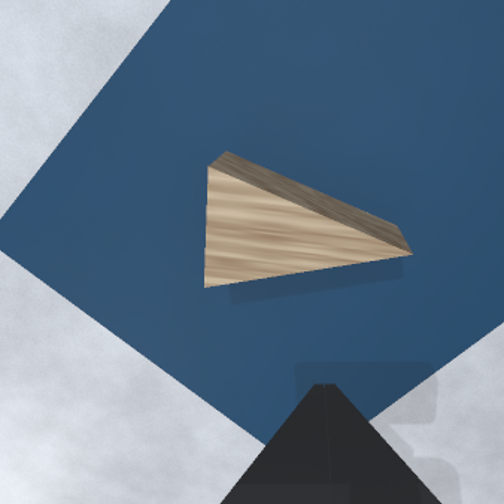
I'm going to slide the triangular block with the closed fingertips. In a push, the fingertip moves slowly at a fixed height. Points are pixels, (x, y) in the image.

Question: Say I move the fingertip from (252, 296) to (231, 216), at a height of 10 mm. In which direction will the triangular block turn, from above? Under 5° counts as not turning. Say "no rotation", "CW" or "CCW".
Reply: CW
